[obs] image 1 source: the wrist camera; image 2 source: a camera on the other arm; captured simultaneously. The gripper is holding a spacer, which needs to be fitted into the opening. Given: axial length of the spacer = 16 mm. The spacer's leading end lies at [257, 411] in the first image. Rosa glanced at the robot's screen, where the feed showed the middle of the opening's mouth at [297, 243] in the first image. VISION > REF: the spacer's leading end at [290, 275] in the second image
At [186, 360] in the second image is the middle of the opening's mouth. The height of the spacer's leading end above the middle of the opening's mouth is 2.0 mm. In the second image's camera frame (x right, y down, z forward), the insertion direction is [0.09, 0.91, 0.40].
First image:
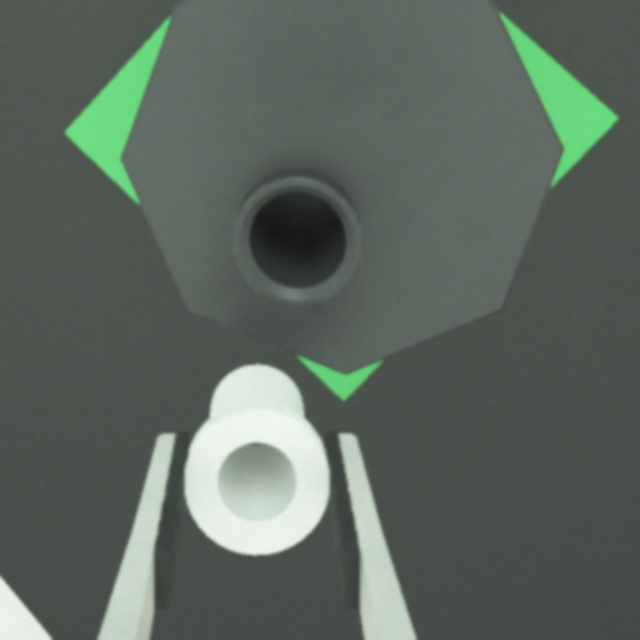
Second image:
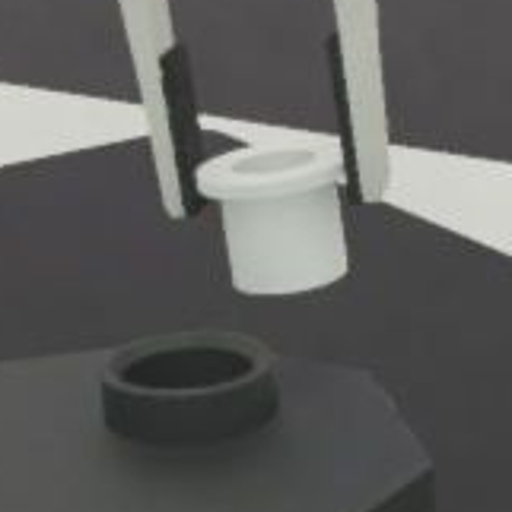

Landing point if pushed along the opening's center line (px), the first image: [258, 403]
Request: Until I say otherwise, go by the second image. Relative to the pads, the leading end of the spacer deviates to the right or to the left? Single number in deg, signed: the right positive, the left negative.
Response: 0.0
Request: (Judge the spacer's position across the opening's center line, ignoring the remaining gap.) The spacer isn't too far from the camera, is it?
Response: Yes, it is.
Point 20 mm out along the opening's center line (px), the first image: [294, 295]
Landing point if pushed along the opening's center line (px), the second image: [291, 288]
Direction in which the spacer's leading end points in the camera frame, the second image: [0.16, 0.91, 0.37]
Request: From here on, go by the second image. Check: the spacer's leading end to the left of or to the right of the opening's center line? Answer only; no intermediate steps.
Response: Right
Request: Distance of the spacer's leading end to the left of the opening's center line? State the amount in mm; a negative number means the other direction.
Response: -15
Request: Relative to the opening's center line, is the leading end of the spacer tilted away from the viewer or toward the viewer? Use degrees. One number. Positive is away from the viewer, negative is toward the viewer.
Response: -1.6
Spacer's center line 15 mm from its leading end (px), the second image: [274, 171]
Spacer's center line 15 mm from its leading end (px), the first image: [257, 475]
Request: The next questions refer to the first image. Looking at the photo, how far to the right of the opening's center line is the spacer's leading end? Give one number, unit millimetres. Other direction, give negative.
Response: -4
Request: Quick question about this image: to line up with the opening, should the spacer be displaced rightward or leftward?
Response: It should be displaced rightward.
